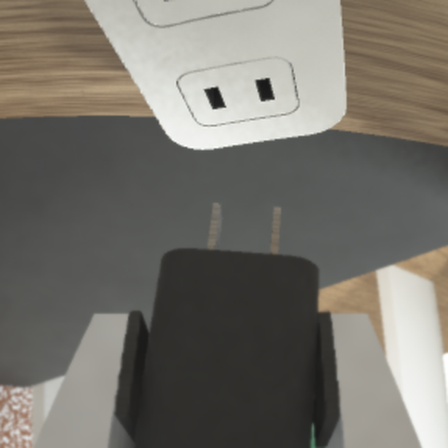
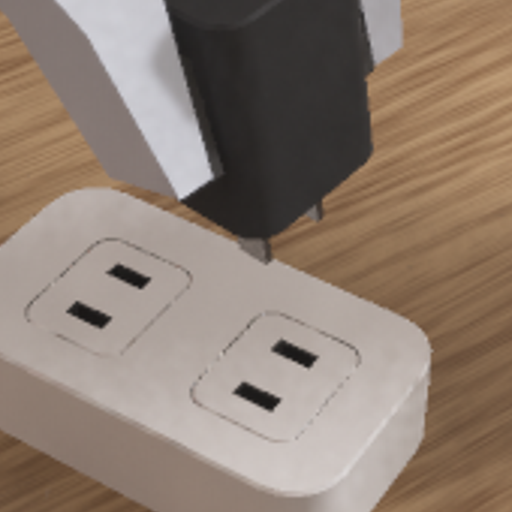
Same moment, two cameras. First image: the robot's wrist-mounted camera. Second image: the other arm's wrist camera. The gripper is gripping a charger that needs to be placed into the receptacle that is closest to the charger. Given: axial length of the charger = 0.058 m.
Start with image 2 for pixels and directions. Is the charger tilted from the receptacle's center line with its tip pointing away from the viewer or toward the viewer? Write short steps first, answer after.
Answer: Tip at (282, 234)
30 mm back along its center line: (262, 99)
If it were straight, that would be at (287, 92)
The difference has a component of 6.4 px toward the viewer
At about 3.83 px/mm, that's 6.4 / 3.83 = 1.7 mm
Its tail end leans asin(1.7 / 30) = 3° that way, so its tip points away from the viewer
=> Away

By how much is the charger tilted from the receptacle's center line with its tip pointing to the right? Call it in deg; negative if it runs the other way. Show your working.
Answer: Tip at (282, 234)
30 mm back along its center line: (262, 99)
If it were straight, that would be at (287, 92)
The difference has a component of 24.6 px to the left
At about 6.36 px/mm, that's 24.6 / 6.36 = 3.9 mm
Its tail end leans asin(3.9 / 30) = 7° that way, so its tip points to the right
=> 7

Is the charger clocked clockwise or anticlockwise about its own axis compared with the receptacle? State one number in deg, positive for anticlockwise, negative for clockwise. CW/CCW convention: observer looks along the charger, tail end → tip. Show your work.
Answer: Across its tip, its midline runs from (253, 258) to (310, 211)
Matched to the receptacle, that would run from (259, 262) to (304, 208)
So it's rolled about 11° clockwise
=> -11

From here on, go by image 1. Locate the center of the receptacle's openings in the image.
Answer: (239, 94)

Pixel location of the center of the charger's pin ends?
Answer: (247, 211)

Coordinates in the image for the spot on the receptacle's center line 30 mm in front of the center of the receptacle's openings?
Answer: (244, 196)

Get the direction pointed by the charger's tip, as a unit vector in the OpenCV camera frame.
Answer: [0.08, -0.94, 0.34]

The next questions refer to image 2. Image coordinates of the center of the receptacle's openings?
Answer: (276, 374)

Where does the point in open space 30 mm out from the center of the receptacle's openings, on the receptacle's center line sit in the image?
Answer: (279, 251)

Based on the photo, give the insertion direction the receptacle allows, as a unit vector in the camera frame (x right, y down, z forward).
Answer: [-0.03, 0.77, 0.63]

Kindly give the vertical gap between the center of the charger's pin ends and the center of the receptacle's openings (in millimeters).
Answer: 33.6 mm

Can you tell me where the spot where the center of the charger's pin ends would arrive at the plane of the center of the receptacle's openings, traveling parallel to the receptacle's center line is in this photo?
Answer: (278, 373)

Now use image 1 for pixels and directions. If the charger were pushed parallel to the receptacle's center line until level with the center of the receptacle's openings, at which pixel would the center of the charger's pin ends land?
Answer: (241, 94)

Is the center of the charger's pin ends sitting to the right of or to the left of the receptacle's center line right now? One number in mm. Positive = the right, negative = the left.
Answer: 0.5

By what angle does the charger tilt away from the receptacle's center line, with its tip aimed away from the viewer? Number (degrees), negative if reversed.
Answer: 3

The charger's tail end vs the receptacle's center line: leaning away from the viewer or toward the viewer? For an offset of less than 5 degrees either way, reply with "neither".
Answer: neither
